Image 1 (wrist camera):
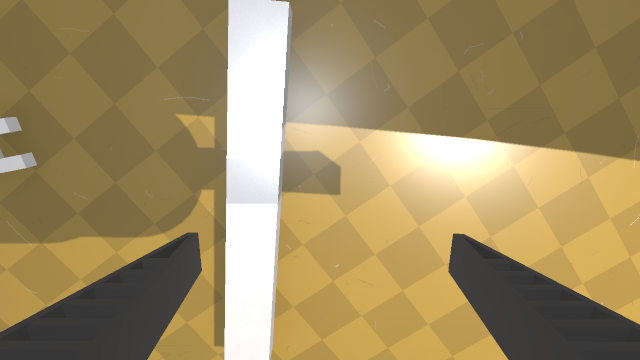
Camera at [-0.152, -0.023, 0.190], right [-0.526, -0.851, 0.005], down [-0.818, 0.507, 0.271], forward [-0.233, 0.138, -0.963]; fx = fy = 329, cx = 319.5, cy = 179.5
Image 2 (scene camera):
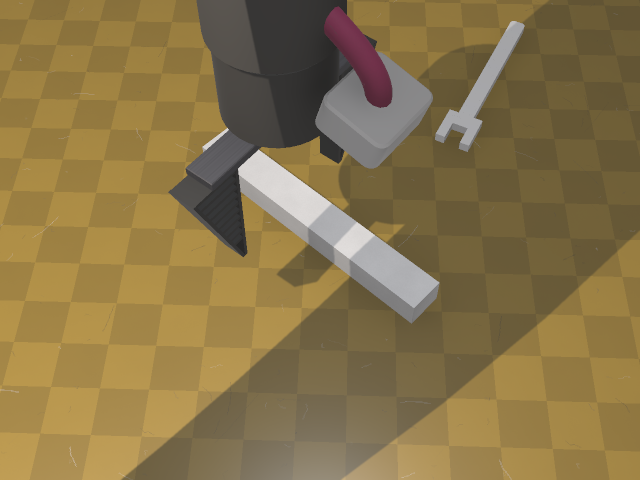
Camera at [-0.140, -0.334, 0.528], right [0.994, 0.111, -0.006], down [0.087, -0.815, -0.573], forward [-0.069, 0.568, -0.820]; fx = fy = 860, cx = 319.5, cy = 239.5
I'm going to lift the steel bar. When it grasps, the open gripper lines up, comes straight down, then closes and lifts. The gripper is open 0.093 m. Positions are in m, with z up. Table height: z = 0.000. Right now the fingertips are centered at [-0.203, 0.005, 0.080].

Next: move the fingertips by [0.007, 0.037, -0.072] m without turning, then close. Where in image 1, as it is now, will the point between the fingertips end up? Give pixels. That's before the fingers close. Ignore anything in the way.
[263, 214]

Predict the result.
It's held firmly, and lifts cleanly.
